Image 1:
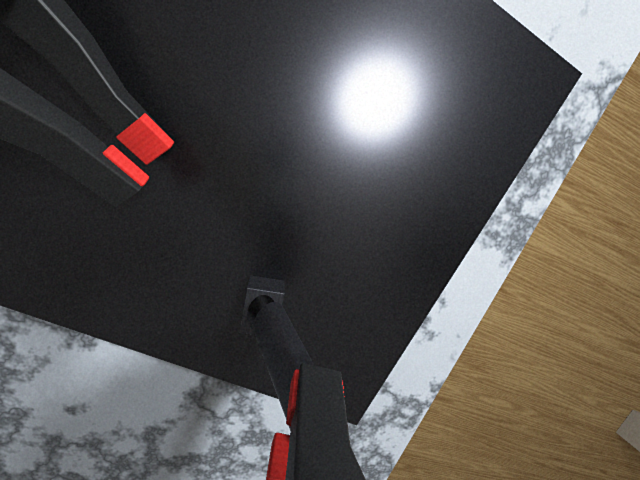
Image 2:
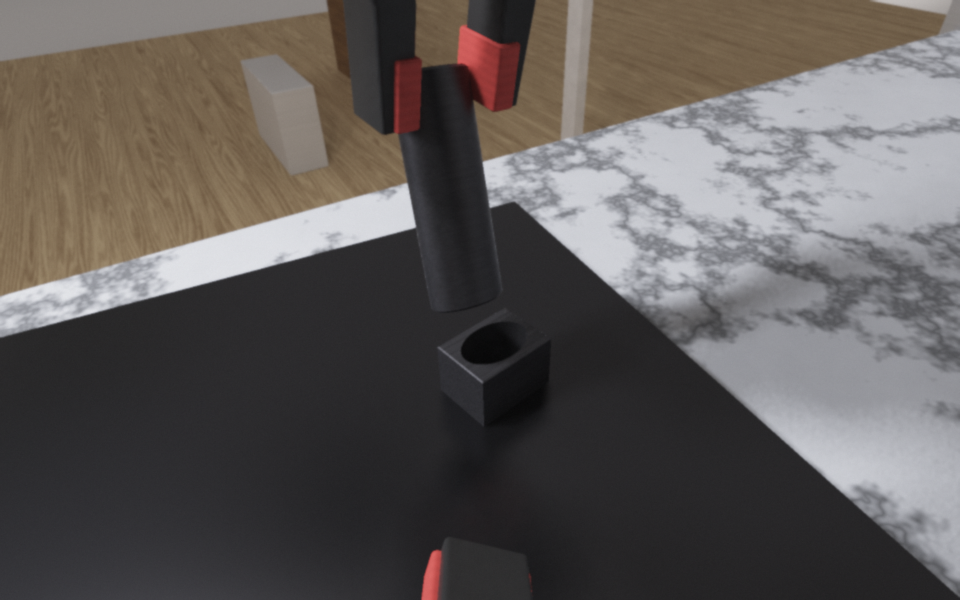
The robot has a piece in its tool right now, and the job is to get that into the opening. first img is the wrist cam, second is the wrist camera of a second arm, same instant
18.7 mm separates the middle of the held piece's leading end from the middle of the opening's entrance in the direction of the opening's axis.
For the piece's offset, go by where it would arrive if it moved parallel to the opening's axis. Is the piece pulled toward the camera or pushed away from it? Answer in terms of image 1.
pulled
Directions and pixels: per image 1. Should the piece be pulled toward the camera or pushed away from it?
pushed
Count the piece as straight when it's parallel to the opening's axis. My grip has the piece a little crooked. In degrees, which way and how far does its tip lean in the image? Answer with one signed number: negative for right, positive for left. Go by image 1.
19°
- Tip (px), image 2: [467, 300]
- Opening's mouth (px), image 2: [494, 342]
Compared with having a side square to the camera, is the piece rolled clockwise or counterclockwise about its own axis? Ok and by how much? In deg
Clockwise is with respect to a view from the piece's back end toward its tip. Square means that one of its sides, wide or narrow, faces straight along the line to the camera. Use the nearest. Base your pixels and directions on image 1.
Clockwise, 33°
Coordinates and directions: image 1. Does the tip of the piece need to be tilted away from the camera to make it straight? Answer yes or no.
yes
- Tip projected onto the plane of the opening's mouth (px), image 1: [269, 303]
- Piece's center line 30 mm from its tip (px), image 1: [287, 361]
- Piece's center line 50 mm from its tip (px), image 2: [438, 131]
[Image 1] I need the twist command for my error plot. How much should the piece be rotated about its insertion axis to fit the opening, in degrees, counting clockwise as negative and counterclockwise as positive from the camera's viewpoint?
3°
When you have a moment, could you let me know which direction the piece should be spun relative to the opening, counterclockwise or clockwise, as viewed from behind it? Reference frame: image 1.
Counterclockwise
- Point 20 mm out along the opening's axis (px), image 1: [259, 332]
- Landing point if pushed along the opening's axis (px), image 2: [470, 347]
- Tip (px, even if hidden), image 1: [268, 319]
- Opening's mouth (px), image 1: [261, 313]
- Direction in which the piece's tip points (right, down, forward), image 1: [-0.42, -0.42, 0.80]
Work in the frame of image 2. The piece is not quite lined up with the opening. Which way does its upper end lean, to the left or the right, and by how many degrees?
To the left, 7°
